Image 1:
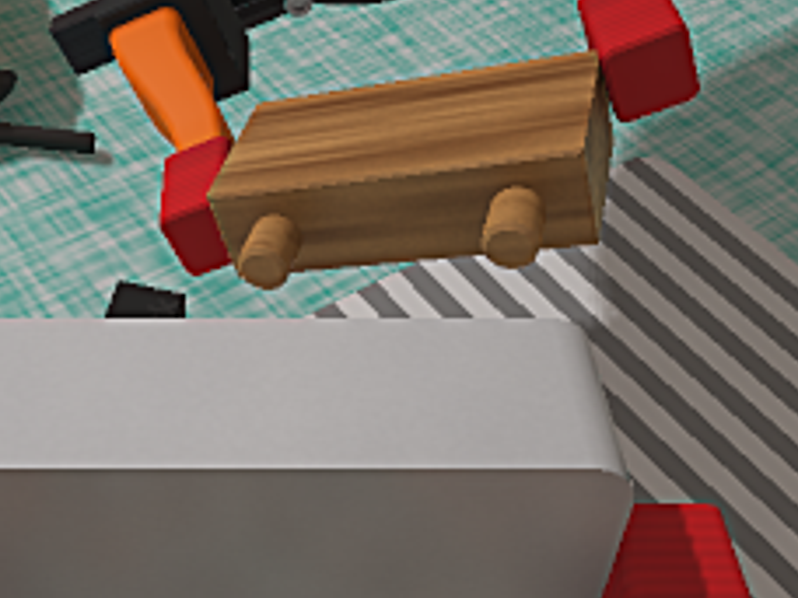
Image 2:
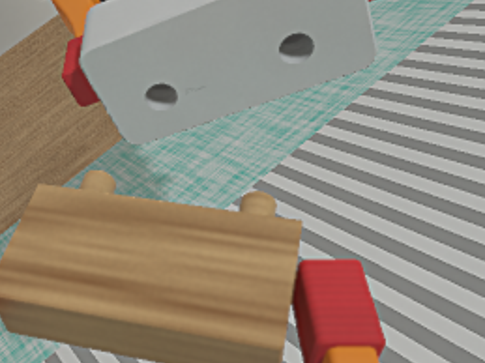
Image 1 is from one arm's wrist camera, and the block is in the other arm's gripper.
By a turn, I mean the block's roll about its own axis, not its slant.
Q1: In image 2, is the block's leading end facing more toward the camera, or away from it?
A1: Away

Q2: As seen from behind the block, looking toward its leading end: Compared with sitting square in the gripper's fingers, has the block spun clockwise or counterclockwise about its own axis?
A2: Counterclockwise
